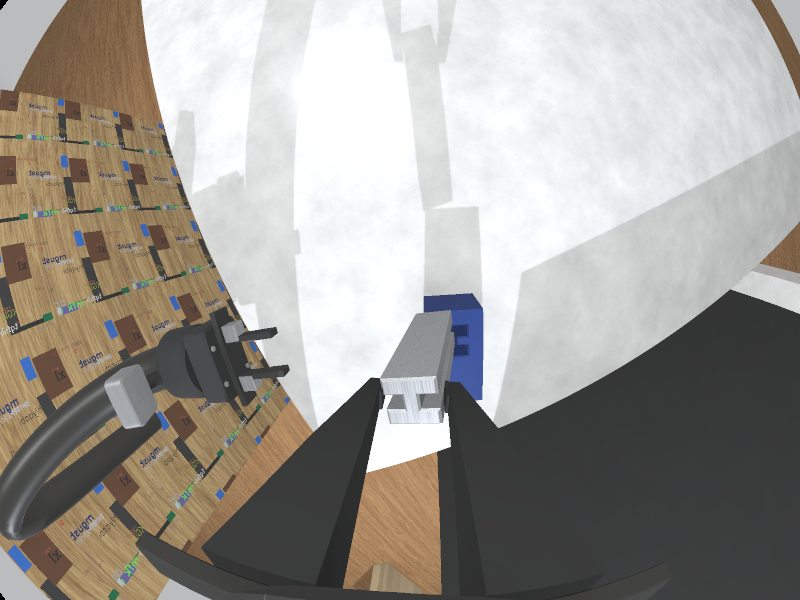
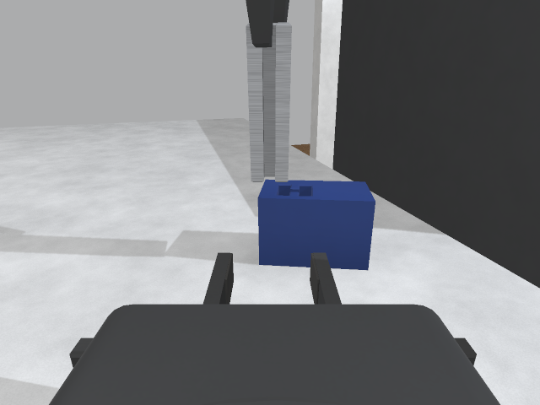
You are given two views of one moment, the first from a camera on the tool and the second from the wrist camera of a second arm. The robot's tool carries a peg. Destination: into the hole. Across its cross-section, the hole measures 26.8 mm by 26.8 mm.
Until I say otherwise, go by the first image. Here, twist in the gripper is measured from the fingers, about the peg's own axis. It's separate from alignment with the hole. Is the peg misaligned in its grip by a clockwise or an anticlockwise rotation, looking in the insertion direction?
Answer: Anticlockwise
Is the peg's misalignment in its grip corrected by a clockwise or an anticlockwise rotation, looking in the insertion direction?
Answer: Clockwise
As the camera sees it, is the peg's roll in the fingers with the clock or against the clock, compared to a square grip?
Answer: against the clock
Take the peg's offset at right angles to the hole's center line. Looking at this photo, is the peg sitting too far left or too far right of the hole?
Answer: It's sitting too far left.
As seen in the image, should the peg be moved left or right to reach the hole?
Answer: Right
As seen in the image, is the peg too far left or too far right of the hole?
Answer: Too far left
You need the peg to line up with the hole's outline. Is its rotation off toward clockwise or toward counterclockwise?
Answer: It's off toward counterclockwise.
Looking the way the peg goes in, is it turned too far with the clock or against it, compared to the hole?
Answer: Against it
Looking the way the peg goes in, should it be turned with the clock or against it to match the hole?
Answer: With it
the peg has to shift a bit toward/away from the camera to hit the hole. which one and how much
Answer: away, 19 mm
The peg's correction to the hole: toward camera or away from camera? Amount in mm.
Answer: Away from camera, 19 mm.
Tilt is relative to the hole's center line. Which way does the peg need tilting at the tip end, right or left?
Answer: Left
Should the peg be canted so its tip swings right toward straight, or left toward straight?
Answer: Left
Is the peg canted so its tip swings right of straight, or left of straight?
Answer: Right
